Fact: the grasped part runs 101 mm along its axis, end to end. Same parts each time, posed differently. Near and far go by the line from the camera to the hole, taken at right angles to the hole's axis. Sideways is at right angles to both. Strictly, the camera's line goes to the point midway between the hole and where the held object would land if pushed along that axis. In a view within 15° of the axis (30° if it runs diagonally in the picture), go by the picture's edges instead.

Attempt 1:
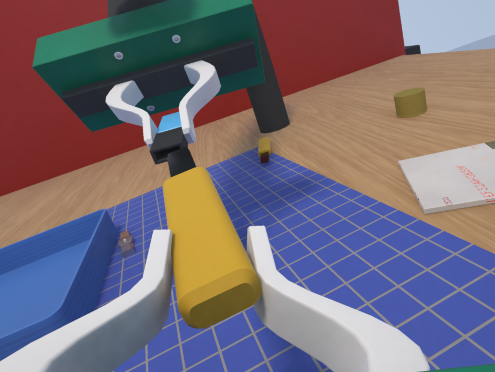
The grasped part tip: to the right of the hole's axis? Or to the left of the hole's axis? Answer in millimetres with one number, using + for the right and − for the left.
4.0
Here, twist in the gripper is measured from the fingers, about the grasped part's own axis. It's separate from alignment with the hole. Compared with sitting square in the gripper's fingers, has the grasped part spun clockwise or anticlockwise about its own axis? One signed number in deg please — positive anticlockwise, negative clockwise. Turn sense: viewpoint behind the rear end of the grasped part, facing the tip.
20
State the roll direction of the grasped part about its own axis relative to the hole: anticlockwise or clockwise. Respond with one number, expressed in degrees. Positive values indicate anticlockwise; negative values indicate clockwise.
3
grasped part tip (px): [177, 150]

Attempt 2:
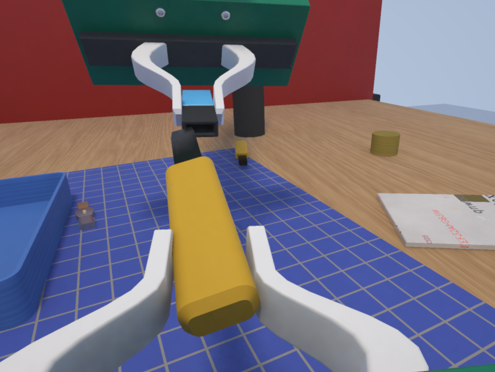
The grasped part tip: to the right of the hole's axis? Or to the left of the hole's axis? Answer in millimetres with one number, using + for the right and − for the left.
-8.3
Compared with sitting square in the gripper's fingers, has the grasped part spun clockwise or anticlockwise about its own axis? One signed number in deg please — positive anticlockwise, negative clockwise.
14
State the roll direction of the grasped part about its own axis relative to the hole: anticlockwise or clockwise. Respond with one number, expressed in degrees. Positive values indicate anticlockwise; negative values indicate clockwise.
14
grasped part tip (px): [181, 130]

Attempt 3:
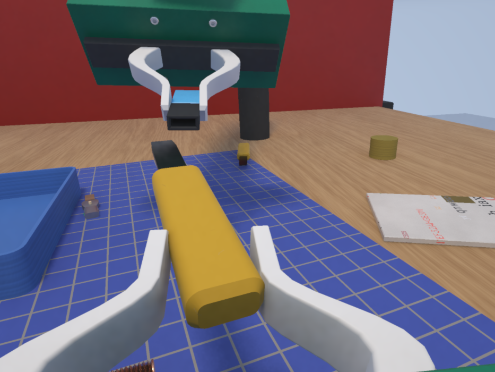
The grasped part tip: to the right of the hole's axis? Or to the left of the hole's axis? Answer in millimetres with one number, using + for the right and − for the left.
-7.7
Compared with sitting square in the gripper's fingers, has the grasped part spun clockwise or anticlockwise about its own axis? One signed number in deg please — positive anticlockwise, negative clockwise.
0
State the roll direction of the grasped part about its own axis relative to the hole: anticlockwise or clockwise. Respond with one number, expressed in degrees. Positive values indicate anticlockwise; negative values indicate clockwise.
0
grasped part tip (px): [161, 141]

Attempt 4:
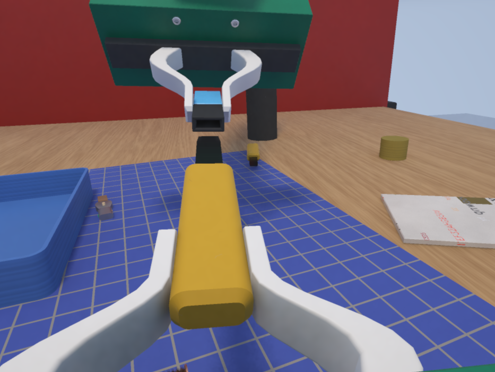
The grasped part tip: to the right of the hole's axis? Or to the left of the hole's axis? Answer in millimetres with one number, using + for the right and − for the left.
0.0
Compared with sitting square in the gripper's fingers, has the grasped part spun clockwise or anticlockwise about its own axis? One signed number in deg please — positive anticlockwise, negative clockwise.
0
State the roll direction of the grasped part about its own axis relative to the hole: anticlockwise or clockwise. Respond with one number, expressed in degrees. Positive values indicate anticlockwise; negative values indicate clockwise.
0
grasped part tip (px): [208, 137]

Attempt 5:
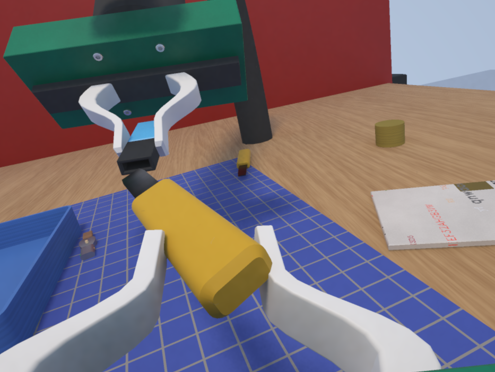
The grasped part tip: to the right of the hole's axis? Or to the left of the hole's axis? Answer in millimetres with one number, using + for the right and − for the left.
-0.5
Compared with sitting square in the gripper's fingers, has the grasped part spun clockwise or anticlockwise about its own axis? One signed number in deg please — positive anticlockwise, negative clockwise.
29
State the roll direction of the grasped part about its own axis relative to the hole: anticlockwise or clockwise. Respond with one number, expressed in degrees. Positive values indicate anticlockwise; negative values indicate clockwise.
17
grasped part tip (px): [131, 174]

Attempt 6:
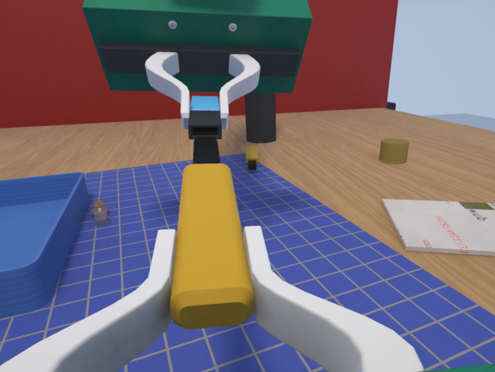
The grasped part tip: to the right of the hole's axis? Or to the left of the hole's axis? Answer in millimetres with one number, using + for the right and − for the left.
0.1
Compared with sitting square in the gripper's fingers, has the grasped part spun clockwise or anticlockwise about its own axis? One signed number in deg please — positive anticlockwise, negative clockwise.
0
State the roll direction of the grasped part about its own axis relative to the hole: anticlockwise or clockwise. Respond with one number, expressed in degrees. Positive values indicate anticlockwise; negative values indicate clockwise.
0
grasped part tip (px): [205, 137]

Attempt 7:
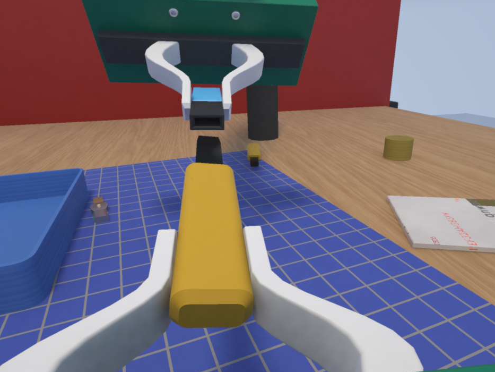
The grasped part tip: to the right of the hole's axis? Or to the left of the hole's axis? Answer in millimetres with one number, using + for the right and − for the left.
0.5
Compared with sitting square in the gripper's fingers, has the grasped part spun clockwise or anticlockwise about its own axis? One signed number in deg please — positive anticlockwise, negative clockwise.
-5
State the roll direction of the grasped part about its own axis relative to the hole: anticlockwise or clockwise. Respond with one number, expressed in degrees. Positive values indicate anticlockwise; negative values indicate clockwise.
-5
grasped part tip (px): [208, 137]

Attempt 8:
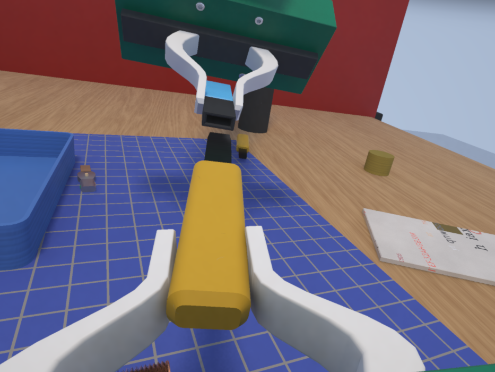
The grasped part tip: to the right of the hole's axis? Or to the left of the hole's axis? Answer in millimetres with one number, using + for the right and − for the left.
0.0
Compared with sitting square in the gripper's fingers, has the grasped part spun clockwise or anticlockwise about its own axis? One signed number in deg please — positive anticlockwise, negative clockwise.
-6
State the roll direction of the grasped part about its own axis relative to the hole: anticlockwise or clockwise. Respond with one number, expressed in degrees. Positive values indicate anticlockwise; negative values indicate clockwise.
3
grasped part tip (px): [219, 134]
